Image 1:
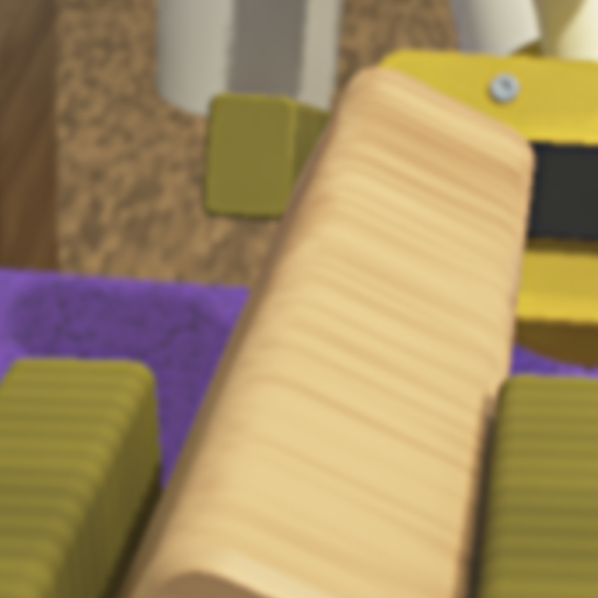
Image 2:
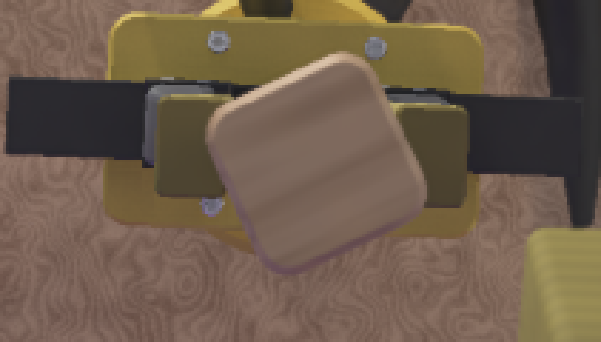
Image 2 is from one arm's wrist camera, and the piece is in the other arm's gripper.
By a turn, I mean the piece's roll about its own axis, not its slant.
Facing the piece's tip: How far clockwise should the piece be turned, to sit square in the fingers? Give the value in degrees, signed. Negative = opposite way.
27
